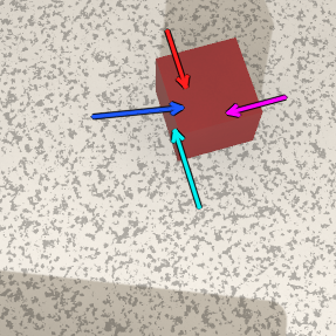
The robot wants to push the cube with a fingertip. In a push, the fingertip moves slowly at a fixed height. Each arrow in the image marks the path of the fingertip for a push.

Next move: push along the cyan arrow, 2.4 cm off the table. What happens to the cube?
It slides, and turns clockwise by about 20° (seen from above).
